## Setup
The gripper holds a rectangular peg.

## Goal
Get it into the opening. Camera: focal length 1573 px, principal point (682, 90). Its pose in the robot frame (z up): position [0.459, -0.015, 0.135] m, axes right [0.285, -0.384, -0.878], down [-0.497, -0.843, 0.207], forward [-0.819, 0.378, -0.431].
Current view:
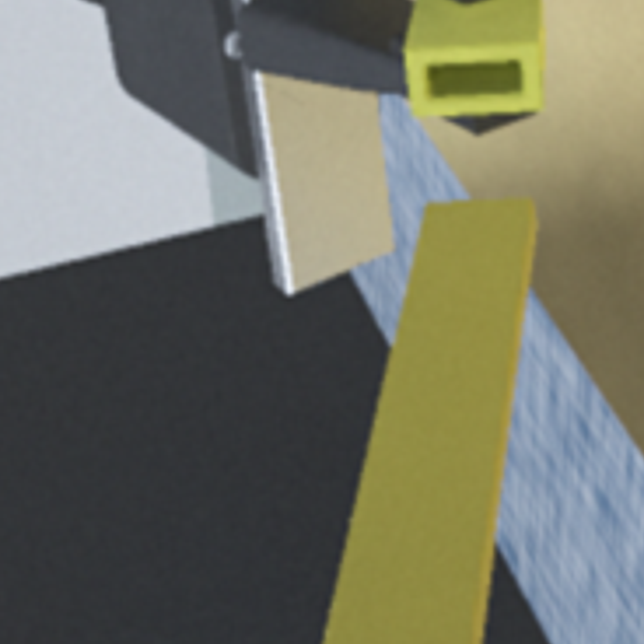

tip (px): (481, 215)
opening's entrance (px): (475, 80)
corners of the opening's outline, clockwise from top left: (425, 66), (521, 61), (523, 94), (429, 99)
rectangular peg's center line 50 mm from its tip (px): (416, 569)
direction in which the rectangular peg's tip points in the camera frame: [0.01, -0.56, 0.83]
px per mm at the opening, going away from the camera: 6.8
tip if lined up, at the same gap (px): (460, 206)
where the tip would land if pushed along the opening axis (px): (493, 88)
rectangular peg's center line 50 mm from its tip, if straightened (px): (455, 490)
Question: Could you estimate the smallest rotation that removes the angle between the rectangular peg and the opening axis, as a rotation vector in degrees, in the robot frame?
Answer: [1, 6, 10]
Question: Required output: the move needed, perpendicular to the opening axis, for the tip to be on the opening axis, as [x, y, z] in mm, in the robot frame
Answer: [0.4, 1.6, 2.1]
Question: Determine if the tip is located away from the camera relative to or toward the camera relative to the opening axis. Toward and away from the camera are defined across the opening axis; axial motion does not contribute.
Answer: away
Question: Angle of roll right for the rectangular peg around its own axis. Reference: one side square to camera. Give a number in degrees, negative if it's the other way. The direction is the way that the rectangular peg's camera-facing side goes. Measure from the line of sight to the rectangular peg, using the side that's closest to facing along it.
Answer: -15
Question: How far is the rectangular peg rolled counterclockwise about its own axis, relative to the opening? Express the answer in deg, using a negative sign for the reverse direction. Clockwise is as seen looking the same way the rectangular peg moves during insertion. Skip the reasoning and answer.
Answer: 1
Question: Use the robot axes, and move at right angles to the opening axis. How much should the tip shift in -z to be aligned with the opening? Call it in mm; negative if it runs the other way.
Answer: -2.1
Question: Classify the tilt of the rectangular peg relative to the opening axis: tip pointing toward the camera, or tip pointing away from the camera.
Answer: toward
